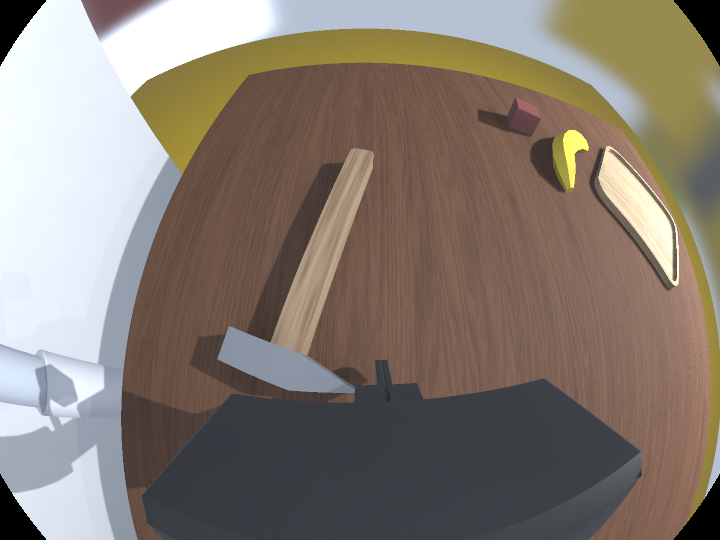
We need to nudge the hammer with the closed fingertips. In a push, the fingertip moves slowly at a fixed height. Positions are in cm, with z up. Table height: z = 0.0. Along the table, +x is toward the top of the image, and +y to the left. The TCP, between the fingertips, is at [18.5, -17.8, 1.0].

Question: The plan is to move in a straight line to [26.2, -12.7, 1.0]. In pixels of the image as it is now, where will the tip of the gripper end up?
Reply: [307, 256]

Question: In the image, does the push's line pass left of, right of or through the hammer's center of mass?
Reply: Right of it

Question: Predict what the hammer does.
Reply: It slides, and turns counterclockwise by about 20° (seen from above).

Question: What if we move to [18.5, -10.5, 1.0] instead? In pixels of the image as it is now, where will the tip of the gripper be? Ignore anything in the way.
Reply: [266, 364]

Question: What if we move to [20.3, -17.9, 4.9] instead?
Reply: [387, 330]
